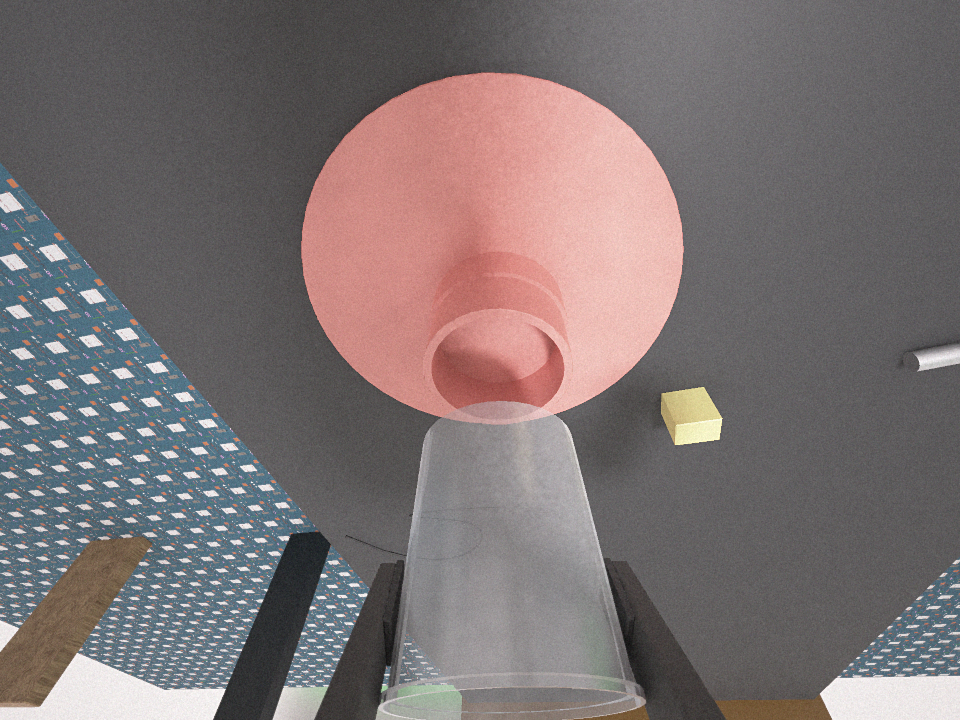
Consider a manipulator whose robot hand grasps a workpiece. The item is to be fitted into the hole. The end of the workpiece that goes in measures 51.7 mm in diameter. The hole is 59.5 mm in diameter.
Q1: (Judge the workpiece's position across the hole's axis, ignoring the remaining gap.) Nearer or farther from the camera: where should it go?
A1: farther
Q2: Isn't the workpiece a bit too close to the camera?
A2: Yes
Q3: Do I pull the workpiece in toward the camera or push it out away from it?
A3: Push it out away from the camera, 5.4 mm.
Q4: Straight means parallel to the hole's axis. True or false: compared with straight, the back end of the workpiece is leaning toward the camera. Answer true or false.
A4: false
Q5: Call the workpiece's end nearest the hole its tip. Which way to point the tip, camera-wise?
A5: Away from the camera.
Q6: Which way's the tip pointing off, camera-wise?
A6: Toward the camera.
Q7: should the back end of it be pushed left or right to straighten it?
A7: left
